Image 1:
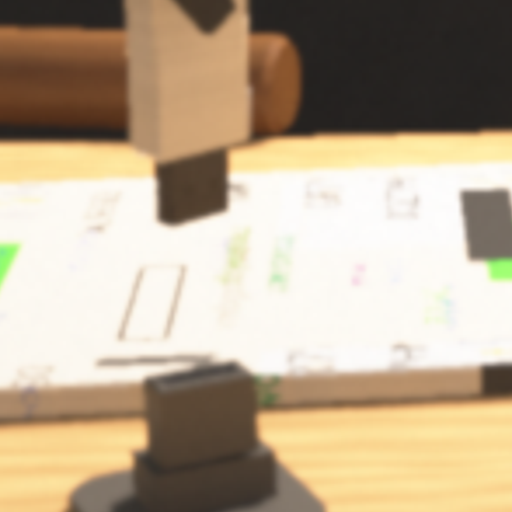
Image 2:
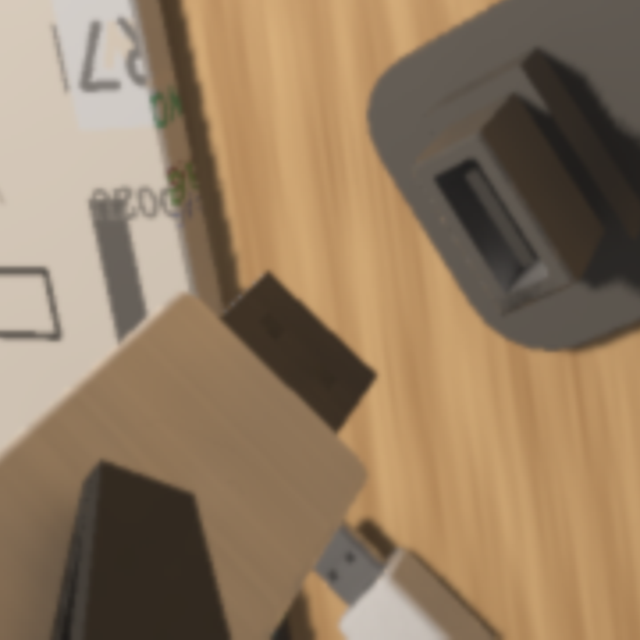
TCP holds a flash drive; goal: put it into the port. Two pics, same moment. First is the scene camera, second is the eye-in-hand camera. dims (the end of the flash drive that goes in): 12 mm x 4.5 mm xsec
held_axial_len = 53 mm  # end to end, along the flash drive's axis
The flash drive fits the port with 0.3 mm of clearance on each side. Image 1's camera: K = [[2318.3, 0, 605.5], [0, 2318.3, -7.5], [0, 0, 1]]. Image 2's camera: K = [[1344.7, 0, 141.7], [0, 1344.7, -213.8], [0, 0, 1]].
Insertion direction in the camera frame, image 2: [0.50, -0.10, 0.86]
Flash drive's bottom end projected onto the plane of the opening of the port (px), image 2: (401, 231)
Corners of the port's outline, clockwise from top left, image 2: (431, 177), (474, 155), (550, 275), (505, 295)
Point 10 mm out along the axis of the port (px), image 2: (458, 268)
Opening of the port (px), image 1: (199, 373)
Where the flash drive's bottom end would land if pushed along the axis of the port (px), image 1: (200, 354)
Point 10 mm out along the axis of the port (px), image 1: (196, 313)
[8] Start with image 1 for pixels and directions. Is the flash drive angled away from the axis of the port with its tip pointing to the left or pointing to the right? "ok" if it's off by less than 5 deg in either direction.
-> ok
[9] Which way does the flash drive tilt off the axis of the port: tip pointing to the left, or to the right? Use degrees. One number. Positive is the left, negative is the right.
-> +1
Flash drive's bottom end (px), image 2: (308, 338)
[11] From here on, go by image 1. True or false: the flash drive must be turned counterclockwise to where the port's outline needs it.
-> False
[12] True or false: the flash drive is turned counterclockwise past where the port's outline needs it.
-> True
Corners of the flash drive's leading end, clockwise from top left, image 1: (154, 223), (213, 206), (231, 212), (172, 229)
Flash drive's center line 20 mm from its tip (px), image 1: (189, 98)
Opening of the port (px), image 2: (489, 225)
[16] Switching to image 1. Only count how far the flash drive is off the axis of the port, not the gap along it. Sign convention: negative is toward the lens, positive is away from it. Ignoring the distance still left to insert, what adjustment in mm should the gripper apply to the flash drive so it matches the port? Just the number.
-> -9
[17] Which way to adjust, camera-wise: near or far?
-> Near.
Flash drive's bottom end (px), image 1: (193, 217)
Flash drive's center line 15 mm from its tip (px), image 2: (234, 426)
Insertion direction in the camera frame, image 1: [0.02, 0.98, 0.19]
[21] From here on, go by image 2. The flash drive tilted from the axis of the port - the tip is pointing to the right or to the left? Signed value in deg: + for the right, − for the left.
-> -1
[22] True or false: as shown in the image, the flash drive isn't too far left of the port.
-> False
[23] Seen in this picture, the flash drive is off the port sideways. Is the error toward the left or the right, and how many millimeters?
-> Toward the left, 9 mm
